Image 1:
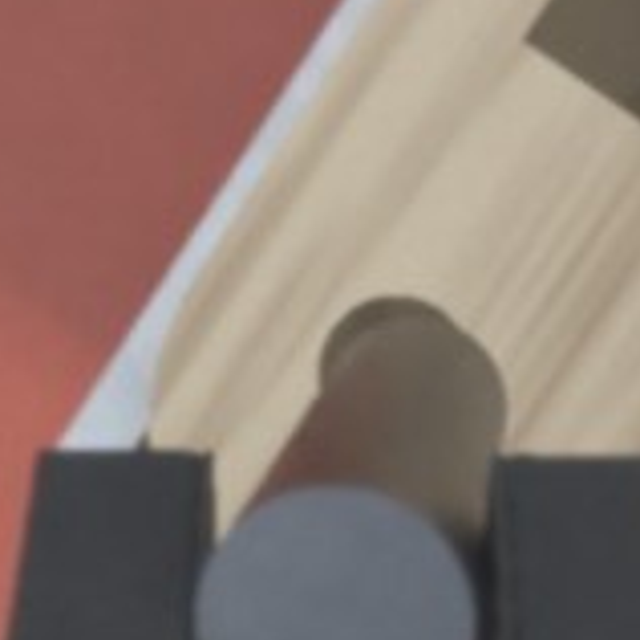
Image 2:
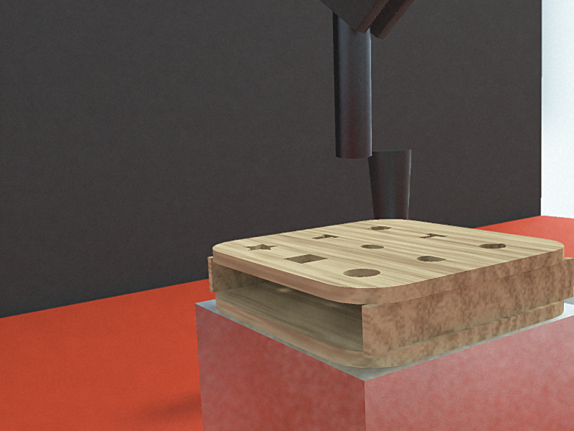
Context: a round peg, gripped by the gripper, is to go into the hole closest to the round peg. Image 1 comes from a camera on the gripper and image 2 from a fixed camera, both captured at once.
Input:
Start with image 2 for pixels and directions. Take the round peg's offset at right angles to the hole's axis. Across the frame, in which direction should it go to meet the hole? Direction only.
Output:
right
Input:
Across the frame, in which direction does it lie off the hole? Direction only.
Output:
left
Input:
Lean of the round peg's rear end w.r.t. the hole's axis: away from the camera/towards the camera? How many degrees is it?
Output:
Towards, 7 deg
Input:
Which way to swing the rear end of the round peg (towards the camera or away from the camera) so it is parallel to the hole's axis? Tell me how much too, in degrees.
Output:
Away, 7 deg
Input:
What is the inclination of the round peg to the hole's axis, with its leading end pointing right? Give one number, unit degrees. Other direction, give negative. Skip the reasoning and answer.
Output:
-1
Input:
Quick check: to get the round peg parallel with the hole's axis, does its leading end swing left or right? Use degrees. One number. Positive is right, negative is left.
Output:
+1
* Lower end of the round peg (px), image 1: (415, 409)
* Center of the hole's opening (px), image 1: (395, 373)
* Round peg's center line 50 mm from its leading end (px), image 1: (351, 579)
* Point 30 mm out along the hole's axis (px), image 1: (411, 412)
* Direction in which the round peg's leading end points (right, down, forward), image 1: [0.11, -0.23, 0.97]
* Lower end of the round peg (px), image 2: (353, 155)
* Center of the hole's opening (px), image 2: (361, 272)
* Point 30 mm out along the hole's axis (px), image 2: (358, 186)
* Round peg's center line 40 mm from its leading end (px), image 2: (351, 33)
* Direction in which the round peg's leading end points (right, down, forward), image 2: [0.04, 0.97, 0.25]
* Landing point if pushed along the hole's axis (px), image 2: (357, 272)
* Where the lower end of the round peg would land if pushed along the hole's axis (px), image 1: (393, 356)
